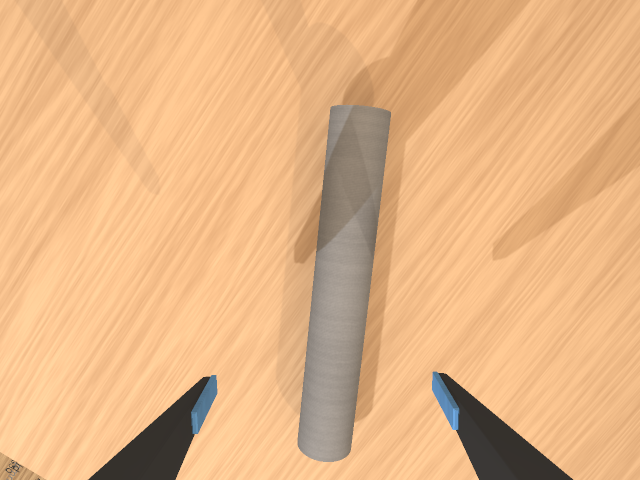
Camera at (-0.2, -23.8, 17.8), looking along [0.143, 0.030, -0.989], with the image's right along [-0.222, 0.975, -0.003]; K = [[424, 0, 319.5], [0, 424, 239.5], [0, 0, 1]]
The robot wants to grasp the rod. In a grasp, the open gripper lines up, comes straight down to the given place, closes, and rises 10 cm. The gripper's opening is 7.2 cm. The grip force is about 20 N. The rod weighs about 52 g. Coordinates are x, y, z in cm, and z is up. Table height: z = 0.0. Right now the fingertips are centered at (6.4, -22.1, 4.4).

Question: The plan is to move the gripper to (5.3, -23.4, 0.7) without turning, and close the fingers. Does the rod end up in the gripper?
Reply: Yes

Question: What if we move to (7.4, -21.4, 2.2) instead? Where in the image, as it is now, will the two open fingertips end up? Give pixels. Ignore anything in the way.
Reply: (243, 383) and (428, 380)

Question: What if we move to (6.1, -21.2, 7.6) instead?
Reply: (226, 437) and (502, 433)

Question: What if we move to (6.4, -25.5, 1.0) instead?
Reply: (158, 326) and (332, 324)

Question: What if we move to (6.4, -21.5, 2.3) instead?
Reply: (246, 360) and (433, 357)
